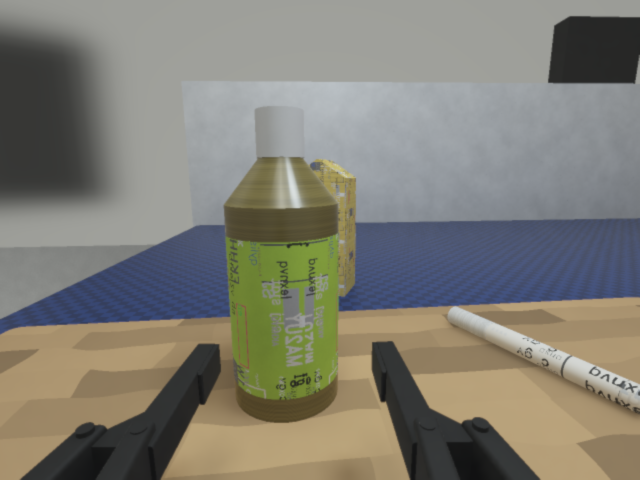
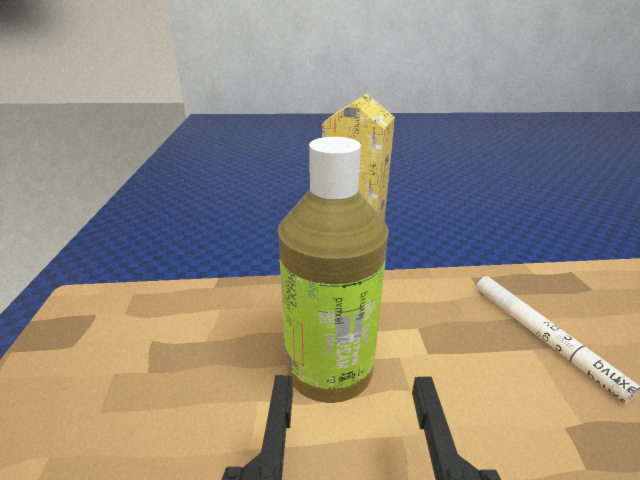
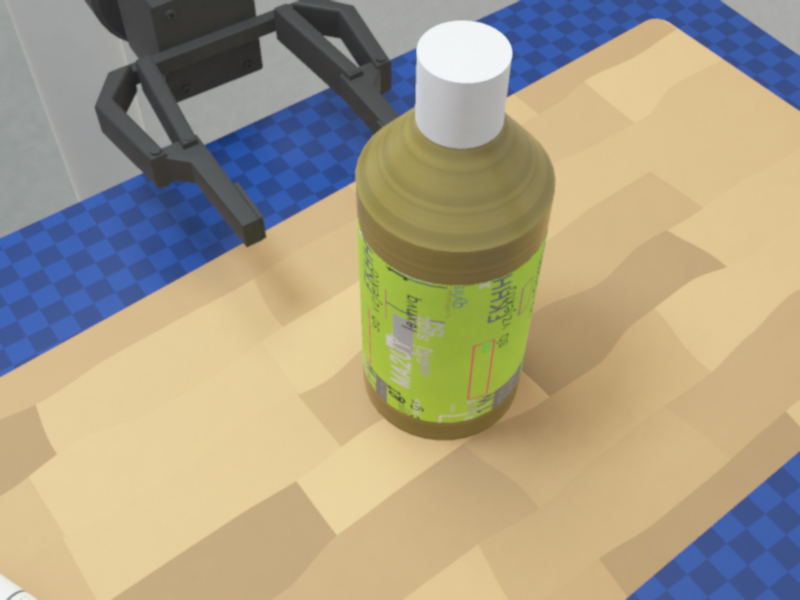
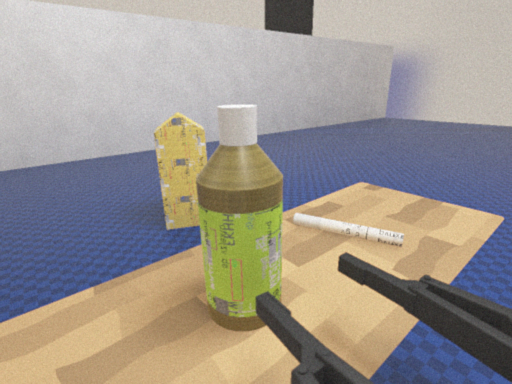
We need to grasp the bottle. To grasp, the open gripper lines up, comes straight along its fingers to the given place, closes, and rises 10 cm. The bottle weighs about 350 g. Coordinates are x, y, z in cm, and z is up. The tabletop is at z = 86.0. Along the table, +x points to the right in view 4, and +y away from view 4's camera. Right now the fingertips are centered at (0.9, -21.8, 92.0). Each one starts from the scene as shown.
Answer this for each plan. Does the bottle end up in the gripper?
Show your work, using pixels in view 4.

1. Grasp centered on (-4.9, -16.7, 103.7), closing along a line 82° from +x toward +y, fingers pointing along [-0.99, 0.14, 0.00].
Open fingertips: (208, 105) and (231, 100)
Their height above the table: 17.7 cm
Way in: clear.
The fingers overlap it by 2.6 cm from their tips.
Width at the pads: 2.7 cm
Once gripped, the pads press on it head-on.
Weight: about 350 g
Center of mass: (241, 234)
The pads can hold that.
Answer: Yes

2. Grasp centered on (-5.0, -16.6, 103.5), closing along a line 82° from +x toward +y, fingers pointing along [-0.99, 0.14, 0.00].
Open fingertips: (206, 109) and (230, 103)
Their height above the table: 17.5 cm
Way in: clear.
The fingers overlap it by 2.7 cm from their tips.
Width at the pads: 2.7 cm
Once gripped, the pads press on it head-on.
Weight: about 350 g
Center of mass: (241, 234)
The pads can hold that.
Answer: Yes
